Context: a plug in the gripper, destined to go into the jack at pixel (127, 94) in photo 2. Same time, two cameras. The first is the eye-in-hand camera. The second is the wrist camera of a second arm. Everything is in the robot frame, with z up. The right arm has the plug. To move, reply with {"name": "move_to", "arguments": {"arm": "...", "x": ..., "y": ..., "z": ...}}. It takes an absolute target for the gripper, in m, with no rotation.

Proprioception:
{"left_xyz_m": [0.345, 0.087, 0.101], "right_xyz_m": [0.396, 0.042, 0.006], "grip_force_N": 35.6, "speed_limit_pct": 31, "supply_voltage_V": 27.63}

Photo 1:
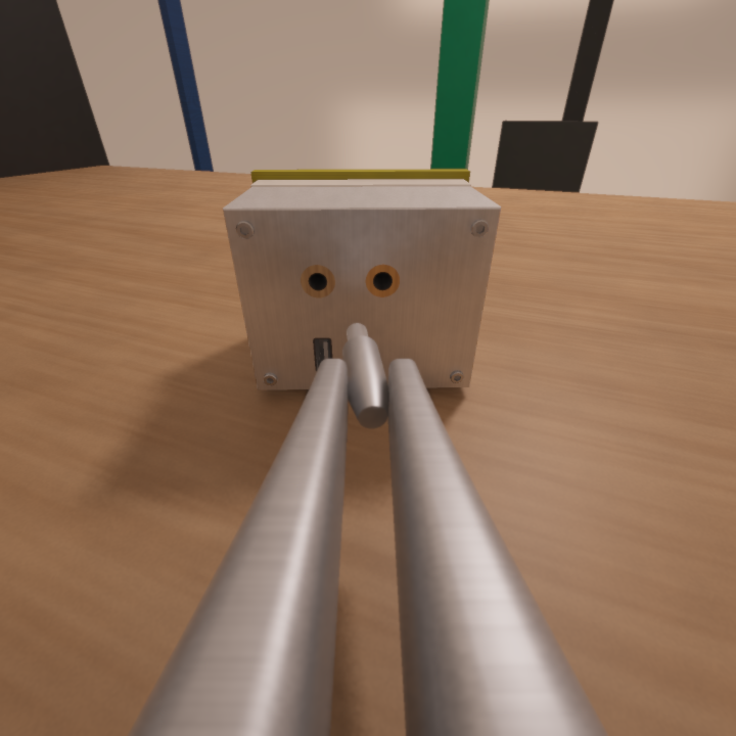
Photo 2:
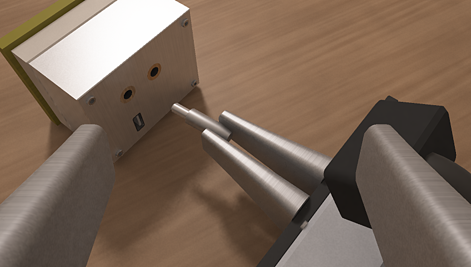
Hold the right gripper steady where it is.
{"name": "move_to", "arguments": {"arm": "right", "x": 0.396, "y": 0.042, "z": 0.006}}
